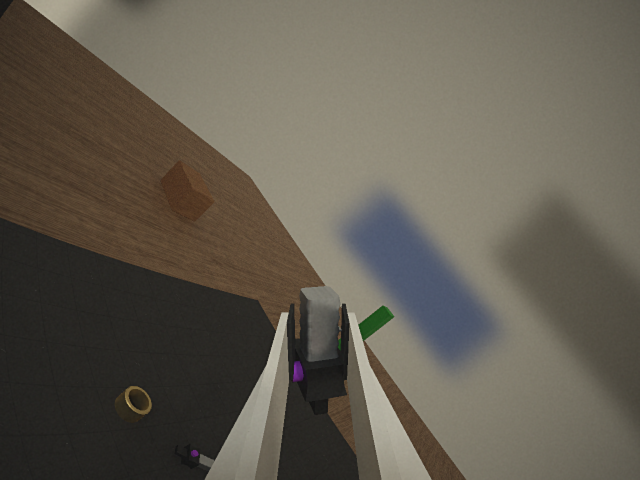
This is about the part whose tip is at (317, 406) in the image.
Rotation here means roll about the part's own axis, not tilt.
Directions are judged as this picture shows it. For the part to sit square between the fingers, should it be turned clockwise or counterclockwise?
Clockwise

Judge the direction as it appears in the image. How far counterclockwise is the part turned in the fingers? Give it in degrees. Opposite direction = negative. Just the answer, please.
16

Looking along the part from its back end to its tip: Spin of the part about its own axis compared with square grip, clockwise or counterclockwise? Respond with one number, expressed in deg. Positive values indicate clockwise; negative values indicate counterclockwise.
-16
